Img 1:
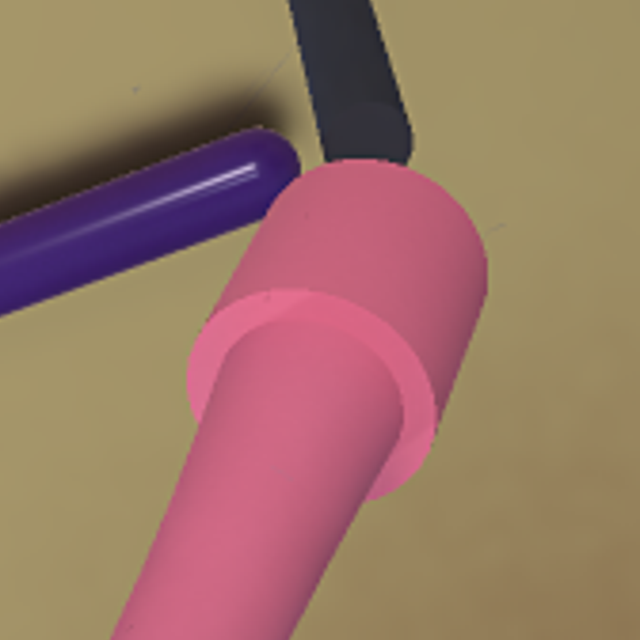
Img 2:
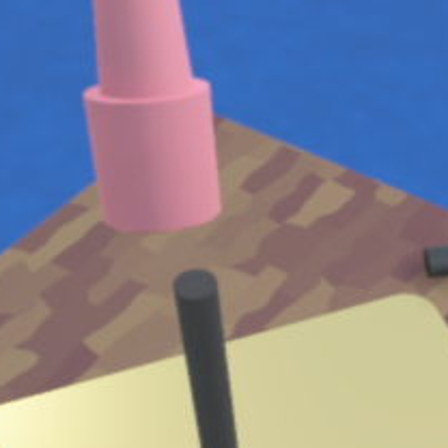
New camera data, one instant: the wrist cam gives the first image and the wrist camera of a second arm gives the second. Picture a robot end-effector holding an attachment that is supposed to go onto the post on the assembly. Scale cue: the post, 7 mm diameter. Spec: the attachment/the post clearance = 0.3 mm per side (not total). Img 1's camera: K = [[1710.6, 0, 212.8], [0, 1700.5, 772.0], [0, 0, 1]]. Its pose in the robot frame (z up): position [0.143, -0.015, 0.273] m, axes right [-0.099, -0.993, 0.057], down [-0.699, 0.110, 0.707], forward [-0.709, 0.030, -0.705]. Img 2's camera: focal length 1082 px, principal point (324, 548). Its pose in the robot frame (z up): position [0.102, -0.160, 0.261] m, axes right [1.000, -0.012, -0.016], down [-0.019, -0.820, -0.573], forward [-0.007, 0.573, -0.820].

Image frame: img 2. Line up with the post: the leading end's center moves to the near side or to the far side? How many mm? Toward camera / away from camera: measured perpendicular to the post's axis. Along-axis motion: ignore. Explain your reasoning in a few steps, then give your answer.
Img 2: leading end at (162, 215), post at (195, 283)
Img 1: leading end at (372, 267), post at (368, 146)
Let g be the gap along the axis, d the offset away from img 2's camera, and s the offset to the right in img 2
s ≈ -3.3 mm
In img 2 it looks 10.4 mm out along the axis: 0.76 g + 0.65 d + 0.01 s = 10.4
In img 1 it looks -2.0 mm across the axis (right is positive): -1.0 d + 0.05 s = -2.0
Solving: g = 12.2 mm, d = 1.8 mm
Final answer: near side, 1.8 mm
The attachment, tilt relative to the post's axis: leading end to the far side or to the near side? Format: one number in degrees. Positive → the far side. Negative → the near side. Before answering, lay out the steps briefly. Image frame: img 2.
If it were straight, the attachment would be seen about 53° from end-on
It's seen about 74° from end-on
Its tail end leans 74 - 53 = 21° to the far side, so its leading end points to the near side
Final answer: -21
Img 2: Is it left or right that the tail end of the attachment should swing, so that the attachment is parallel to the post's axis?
left
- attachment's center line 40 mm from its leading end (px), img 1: (208, 620)
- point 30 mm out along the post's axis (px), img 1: (423, 351)
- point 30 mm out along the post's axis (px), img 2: (169, 111)
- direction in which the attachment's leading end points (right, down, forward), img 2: [0.04, 0.83, 0.56]
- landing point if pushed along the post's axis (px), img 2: (173, 278)
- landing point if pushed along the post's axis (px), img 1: (353, 190)
